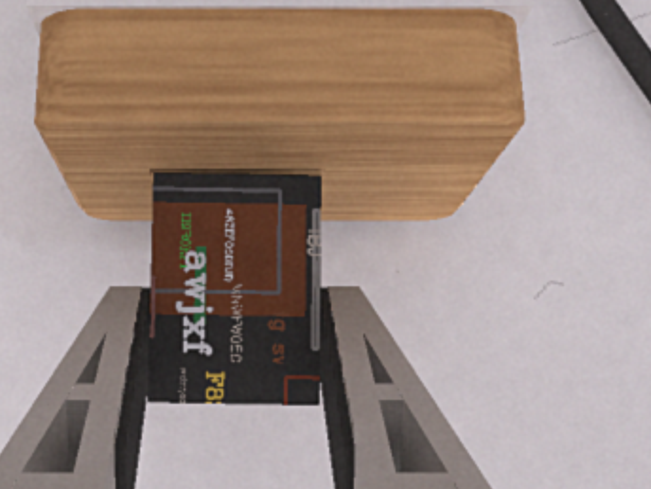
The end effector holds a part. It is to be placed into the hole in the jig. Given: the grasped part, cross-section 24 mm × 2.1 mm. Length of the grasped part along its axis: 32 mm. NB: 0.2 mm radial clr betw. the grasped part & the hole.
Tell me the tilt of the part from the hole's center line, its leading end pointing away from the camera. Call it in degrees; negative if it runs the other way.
-15

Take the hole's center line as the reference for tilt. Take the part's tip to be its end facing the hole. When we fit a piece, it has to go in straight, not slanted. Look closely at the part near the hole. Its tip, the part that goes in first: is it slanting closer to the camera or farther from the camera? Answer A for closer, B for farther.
A

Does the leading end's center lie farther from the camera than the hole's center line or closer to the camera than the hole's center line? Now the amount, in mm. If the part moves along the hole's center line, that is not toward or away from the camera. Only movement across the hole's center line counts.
closer, 4.3 mm

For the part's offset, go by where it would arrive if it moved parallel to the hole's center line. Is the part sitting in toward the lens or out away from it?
in

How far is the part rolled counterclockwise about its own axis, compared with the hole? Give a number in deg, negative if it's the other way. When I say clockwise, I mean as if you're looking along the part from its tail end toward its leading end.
0

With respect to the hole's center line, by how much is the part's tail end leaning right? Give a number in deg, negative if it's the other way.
-1

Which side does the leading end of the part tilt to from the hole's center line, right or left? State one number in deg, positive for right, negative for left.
1
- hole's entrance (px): (236, 171)
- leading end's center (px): (237, 173)
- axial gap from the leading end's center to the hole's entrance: 1.5 mm
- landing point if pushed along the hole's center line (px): (237, 163)
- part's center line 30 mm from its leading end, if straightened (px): (237, 391)
